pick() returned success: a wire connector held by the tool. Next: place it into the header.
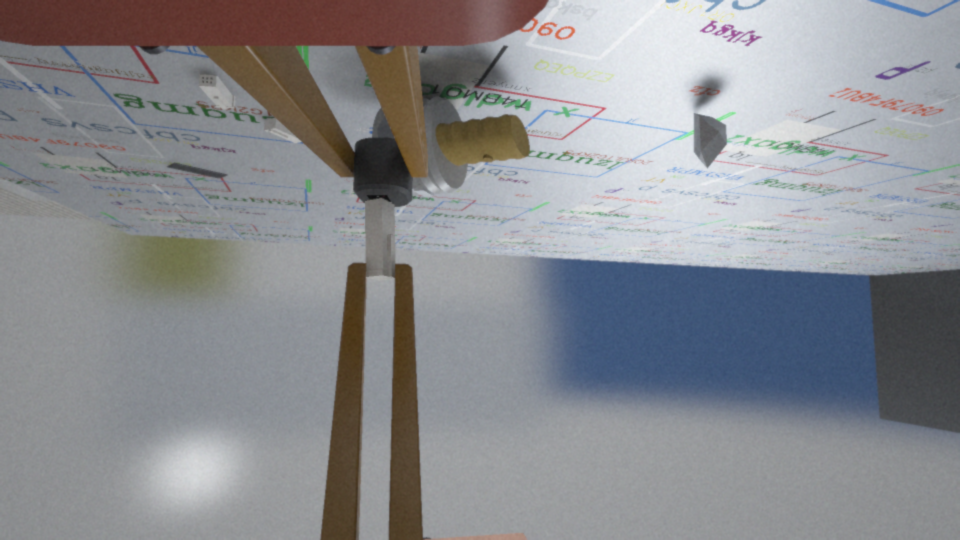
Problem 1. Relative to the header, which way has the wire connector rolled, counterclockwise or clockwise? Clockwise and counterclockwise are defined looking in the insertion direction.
Counterclockwise
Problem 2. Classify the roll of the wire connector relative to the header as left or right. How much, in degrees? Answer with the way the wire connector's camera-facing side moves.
Left, 20°
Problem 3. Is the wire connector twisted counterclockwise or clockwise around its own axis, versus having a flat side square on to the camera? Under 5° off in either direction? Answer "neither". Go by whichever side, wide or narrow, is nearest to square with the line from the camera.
Counterclockwise
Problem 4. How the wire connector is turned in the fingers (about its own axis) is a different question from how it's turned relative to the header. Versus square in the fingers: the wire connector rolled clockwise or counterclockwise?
Counterclockwise
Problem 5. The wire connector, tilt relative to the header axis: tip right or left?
Left
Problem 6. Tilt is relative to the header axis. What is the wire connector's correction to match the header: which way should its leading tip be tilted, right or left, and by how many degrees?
Right, 2 degrees
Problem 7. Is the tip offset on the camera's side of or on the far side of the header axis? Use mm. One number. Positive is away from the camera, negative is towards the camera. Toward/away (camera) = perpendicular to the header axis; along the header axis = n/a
+1.4
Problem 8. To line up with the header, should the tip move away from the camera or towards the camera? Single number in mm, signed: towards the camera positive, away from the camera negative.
+1.4
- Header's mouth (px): (379, 199)
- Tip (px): (380, 202)
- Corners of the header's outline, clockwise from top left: (366, 195), (387, 195), (391, 202), (371, 202)
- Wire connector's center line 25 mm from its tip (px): (381, 274)
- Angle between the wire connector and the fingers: 3°
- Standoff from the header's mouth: 0.6 mm
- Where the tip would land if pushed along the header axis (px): (380, 200)
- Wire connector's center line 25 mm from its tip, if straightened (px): (377, 274)
